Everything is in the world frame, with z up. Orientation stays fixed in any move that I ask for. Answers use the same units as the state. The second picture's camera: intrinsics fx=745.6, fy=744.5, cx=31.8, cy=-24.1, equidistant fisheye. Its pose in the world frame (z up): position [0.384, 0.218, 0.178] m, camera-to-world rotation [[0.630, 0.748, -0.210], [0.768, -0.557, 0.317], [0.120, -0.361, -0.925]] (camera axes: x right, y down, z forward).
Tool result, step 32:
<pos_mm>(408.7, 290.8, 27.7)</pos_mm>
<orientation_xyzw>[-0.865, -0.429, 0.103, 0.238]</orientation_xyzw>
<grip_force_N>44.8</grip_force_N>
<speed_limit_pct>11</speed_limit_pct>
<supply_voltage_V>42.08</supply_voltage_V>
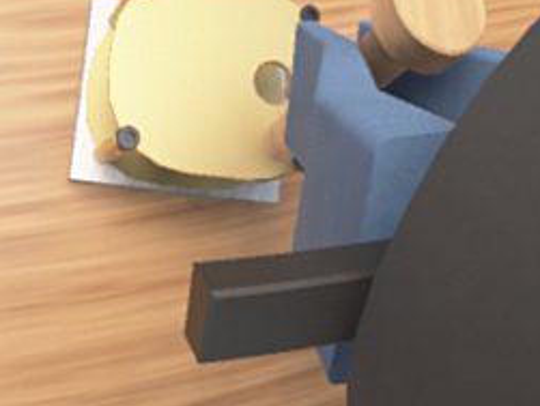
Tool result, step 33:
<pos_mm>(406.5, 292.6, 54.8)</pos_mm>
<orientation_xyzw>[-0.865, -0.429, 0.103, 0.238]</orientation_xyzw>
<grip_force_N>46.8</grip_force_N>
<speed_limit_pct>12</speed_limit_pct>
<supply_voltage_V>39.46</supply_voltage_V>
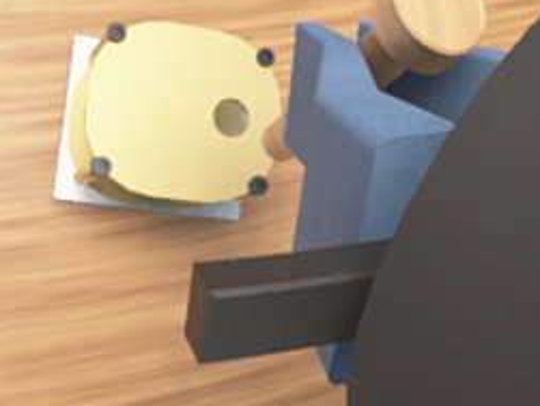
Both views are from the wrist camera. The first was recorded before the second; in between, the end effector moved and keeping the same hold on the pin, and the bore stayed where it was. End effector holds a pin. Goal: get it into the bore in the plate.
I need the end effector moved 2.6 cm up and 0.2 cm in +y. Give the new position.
(406.5, 294.6, 80.8)
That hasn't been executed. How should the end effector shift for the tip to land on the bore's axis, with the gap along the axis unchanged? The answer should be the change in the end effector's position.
(-8.3, 7.1, 0.0)
